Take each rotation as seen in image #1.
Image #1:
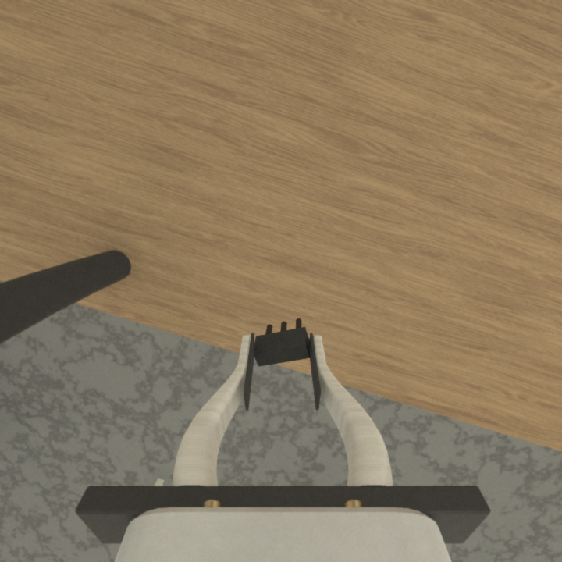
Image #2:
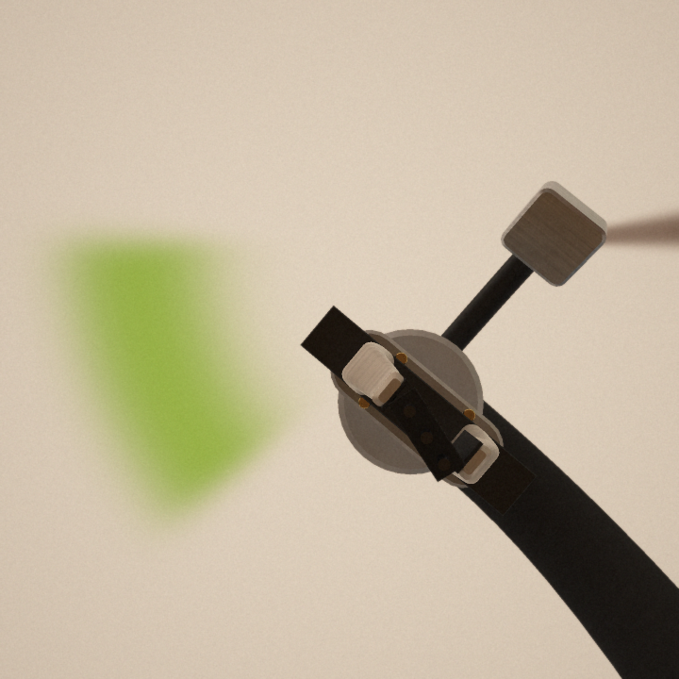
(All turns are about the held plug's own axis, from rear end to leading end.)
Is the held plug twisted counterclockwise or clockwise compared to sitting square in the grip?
counterclockwise
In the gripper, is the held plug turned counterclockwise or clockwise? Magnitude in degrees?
counterclockwise, 16.9°
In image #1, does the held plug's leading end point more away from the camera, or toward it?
away
